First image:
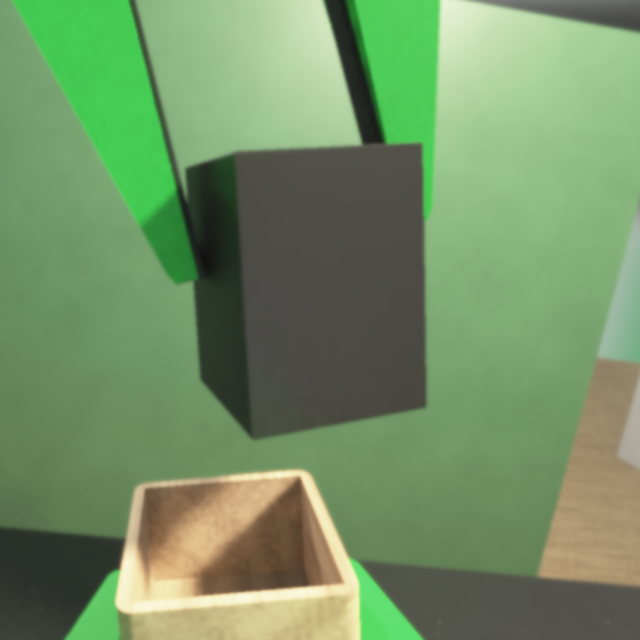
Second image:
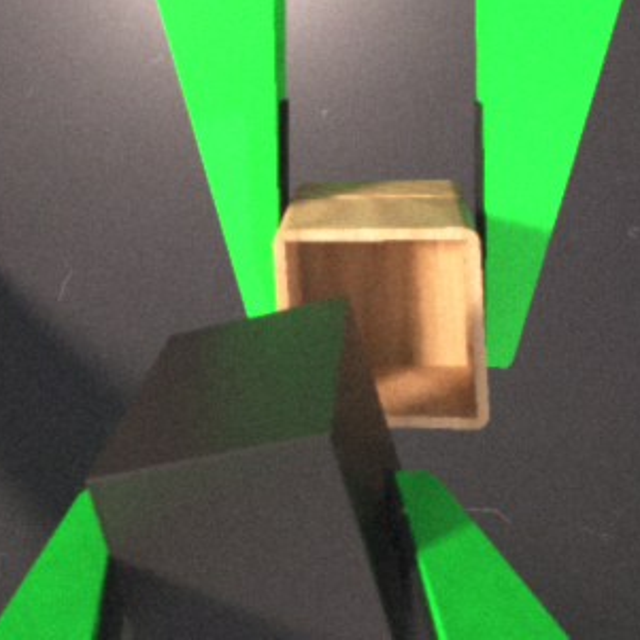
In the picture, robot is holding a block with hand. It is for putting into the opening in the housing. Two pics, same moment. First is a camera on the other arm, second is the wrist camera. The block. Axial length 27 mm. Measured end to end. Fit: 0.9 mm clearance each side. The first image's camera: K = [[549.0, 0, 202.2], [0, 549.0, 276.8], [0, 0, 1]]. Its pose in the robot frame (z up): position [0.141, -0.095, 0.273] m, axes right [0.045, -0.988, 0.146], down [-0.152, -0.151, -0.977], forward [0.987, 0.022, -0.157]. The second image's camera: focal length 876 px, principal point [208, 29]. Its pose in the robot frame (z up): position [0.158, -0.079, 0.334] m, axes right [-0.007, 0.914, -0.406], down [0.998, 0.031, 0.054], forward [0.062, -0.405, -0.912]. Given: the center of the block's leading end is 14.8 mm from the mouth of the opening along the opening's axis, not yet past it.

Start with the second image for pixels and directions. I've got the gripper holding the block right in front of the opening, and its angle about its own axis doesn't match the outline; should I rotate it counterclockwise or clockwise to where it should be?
Rotate it 13.3° clockwise.
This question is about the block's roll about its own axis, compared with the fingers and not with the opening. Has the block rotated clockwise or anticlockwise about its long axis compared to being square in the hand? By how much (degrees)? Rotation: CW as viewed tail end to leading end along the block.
13.6° anticlockwise
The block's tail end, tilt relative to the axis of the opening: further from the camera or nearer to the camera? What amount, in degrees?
0.5° further
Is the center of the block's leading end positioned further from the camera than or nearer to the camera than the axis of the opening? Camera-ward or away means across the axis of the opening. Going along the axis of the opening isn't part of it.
Further
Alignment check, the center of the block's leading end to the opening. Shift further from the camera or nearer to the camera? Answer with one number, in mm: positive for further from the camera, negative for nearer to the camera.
-4
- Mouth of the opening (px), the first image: [229, 528]
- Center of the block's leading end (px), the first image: [301, 393]
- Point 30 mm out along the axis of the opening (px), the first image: [211, 271]
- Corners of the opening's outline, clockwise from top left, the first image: [144, 488], [300, 475], [345, 584], [129, 602]
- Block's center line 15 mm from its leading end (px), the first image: [295, 264]
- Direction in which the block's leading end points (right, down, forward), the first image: [0.07, 0.99, 0.14]
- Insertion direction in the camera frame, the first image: [0.07, 0.99, 0.15]
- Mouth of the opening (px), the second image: [379, 328]
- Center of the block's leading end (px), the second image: [284, 403]
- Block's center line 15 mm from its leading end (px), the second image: [264, 488]
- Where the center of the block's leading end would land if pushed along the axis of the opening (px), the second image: [299, 344]
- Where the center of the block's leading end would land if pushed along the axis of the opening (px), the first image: [306, 511]
